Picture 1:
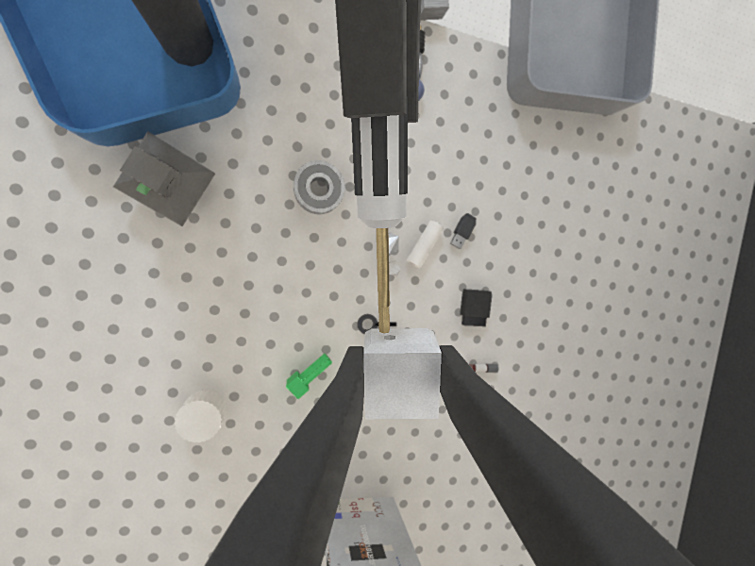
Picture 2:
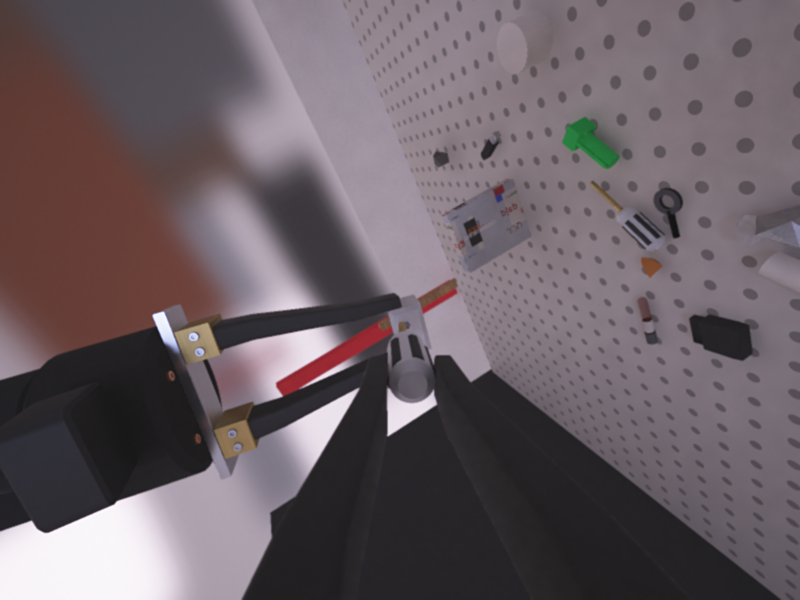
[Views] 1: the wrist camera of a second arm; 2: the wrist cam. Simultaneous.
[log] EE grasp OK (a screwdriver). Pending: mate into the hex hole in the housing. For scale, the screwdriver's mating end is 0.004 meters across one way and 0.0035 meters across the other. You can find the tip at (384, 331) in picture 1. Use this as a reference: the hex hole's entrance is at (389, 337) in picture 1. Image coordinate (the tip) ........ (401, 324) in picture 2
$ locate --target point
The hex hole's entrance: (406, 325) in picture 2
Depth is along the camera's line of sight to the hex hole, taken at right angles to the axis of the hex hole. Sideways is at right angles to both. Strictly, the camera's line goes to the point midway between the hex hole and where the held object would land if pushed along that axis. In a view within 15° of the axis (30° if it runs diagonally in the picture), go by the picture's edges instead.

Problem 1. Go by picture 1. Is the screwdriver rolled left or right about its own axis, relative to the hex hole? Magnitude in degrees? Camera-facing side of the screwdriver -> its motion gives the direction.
Hard to tell from this view: probably between 30.0 degrees left and 1.0 degrees right. A closer look or another angle would help.
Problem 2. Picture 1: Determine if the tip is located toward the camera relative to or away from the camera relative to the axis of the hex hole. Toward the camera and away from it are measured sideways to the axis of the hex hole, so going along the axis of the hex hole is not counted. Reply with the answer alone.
toward
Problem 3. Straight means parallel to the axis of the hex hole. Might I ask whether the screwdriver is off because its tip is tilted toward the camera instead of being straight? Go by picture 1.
No
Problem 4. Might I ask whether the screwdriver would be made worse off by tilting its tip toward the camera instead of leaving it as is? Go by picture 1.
No
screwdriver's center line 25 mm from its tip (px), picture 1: (382, 263)
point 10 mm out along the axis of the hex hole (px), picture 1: (389, 311)
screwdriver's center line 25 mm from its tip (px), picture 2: (404, 338)
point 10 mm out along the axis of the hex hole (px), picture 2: (408, 330)
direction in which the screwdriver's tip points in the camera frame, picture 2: [-0.03, -0.20, 0.98]
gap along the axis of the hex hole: 3.4 mm
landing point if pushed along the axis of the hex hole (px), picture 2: (400, 323)
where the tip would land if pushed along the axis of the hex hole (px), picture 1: (384, 340)
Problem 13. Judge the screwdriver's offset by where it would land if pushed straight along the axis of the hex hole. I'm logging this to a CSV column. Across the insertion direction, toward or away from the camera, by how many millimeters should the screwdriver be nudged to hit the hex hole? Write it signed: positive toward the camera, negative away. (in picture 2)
-2.3
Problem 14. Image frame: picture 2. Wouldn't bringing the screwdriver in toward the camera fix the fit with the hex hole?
No
